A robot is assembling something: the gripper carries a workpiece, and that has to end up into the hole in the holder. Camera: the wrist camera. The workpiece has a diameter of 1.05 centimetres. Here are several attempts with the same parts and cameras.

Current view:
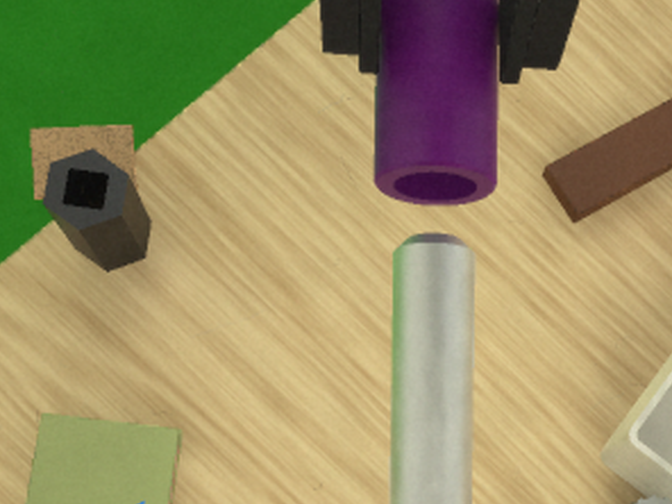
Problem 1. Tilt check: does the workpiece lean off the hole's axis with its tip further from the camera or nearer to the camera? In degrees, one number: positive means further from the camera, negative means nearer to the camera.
0

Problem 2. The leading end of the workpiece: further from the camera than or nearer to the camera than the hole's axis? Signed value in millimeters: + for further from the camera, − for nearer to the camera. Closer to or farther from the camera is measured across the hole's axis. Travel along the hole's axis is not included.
0.0
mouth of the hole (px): x=435, y=187
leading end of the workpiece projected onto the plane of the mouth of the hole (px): x=435, y=187

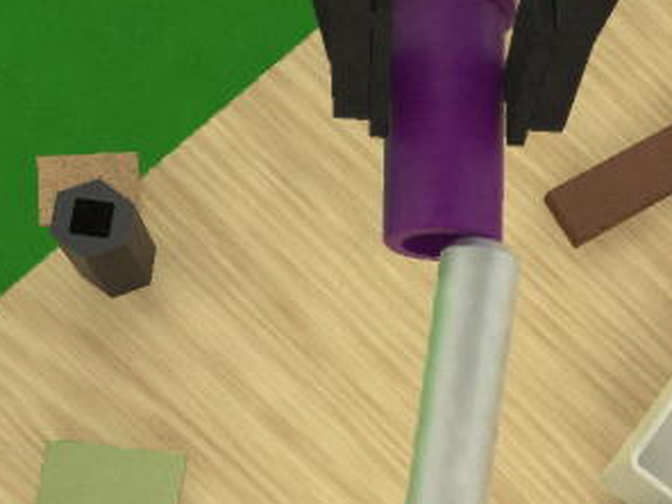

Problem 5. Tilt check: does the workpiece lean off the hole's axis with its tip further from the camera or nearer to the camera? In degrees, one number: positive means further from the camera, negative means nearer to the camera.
0

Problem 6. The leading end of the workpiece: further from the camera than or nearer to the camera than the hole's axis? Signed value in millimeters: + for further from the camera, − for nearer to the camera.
-2.0
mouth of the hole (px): x=442, y=245
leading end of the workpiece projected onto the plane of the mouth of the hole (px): x=482, y=241

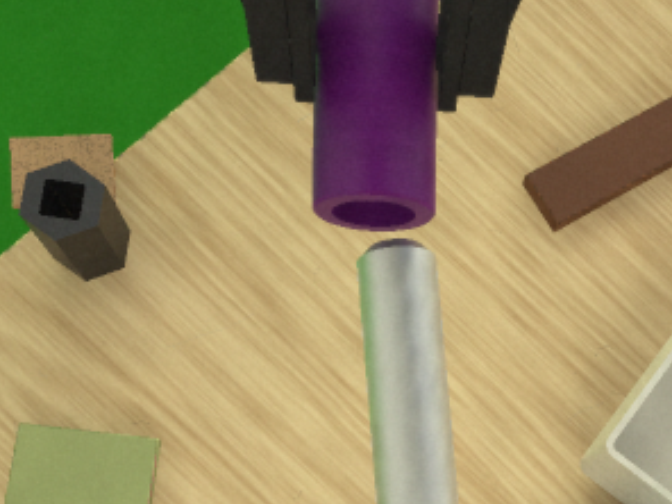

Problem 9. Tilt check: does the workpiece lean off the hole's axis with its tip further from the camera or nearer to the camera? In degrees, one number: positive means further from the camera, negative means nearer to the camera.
5

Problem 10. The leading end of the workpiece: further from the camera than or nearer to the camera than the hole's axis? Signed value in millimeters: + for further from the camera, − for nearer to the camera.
3.4
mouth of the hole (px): x=373, y=214
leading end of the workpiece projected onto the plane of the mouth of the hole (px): x=396, y=223

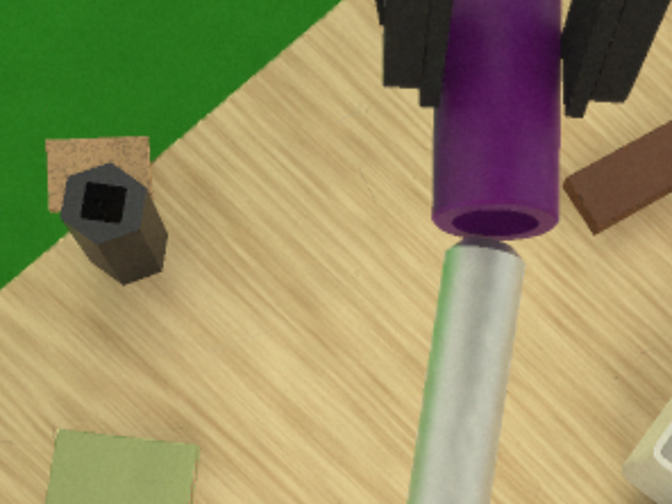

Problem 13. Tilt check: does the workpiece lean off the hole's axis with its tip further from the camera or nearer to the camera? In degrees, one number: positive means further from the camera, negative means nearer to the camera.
1

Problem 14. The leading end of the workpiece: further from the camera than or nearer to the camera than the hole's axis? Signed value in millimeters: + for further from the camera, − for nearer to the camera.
4.7
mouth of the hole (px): x=495, y=223
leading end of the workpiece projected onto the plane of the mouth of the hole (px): x=487, y=234

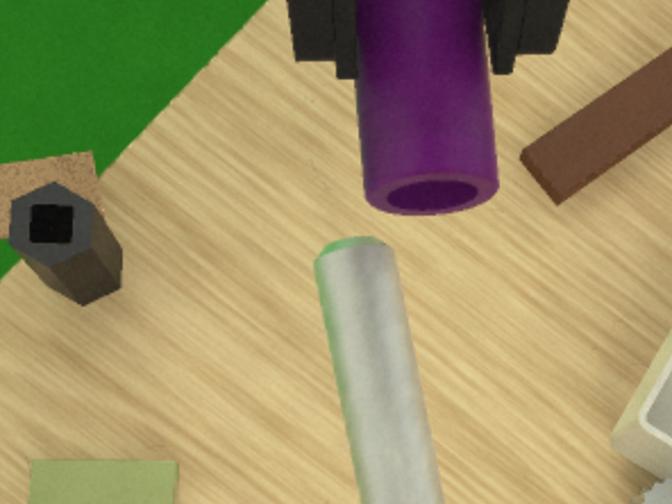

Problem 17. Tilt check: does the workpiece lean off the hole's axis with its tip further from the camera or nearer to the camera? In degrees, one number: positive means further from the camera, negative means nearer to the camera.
-1

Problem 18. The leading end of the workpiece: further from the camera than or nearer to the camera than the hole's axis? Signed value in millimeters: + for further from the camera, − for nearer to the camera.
9.7
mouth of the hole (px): x=432, y=196
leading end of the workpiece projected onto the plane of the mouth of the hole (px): x=349, y=226

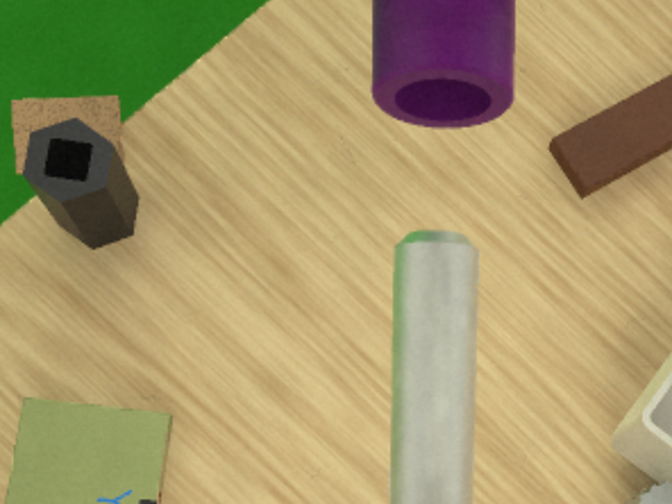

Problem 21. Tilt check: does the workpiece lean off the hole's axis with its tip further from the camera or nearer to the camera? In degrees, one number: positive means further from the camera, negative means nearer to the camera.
-6

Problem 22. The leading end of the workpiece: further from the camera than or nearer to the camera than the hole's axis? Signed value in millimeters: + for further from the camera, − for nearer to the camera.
11.6
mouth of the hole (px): x=443, y=101
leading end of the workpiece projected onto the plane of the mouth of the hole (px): x=437, y=141

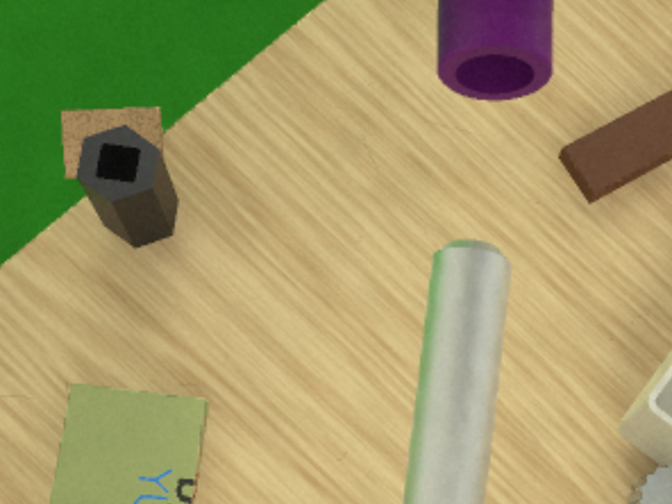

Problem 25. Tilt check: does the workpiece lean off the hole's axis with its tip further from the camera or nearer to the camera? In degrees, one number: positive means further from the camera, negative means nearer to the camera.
2

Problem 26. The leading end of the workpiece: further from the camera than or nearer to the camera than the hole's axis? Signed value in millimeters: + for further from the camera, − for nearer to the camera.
-2.5
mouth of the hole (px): x=494, y=75
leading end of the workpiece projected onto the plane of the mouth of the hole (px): x=475, y=65

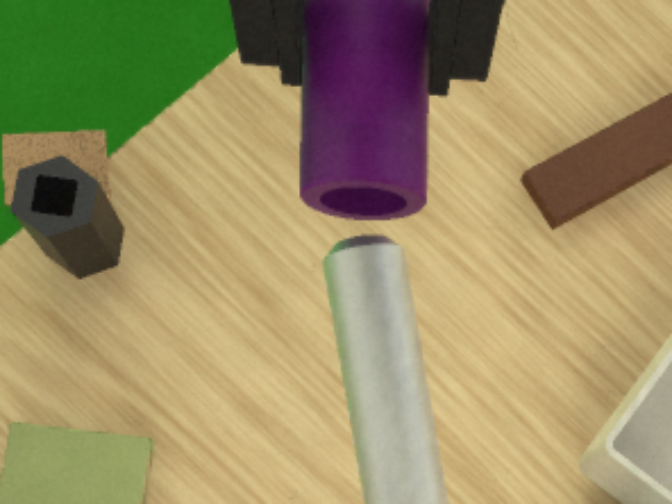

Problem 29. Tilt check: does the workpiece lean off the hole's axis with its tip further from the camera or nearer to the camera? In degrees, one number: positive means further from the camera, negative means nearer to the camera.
-1

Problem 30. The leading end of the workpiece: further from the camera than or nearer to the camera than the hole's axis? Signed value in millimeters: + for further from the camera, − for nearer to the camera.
2.2
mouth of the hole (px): x=363, y=201
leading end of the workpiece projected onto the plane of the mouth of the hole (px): x=362, y=207
